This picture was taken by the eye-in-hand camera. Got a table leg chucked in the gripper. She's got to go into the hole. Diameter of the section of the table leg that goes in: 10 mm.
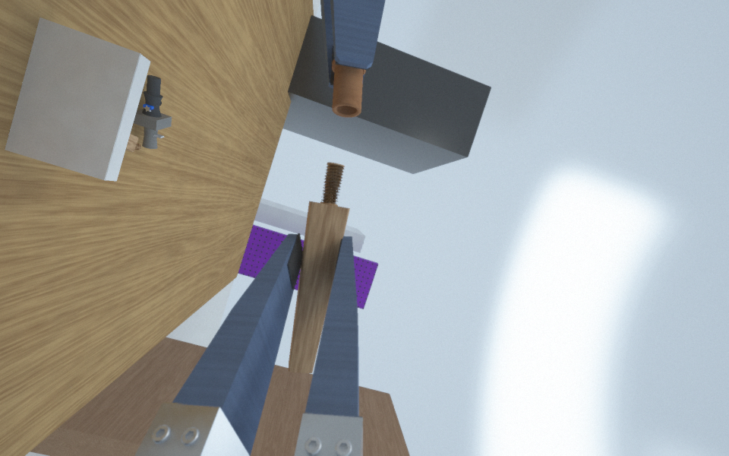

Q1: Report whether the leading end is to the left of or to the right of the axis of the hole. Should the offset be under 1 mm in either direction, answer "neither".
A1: left

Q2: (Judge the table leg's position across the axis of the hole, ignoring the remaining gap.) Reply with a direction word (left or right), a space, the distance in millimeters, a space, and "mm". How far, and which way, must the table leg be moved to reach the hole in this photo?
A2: right 4.0 mm

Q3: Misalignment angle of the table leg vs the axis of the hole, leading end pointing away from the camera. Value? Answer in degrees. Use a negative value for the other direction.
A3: -10

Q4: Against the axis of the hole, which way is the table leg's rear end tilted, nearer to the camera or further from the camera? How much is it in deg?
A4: further, 10°

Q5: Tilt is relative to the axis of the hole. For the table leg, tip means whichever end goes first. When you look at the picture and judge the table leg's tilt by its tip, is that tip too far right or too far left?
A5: The tip is too far right.

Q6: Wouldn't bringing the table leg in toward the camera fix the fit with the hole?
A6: Yes

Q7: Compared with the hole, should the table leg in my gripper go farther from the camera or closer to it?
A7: It should go closer to the camera.
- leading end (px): [335, 164]
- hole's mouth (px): [346, 111]
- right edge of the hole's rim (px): [356, 112]
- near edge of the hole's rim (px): [347, 106]
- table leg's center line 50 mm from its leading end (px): [319, 255]
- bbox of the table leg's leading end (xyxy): [327, 162, 344, 166]
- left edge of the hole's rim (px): [336, 110]
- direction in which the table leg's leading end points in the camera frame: [0.18, -0.98, -0.04]
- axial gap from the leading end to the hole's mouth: 27.9 mm
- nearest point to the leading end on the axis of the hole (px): [343, 162]
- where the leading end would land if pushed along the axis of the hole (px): [338, 114]
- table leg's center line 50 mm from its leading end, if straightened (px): [330, 258]
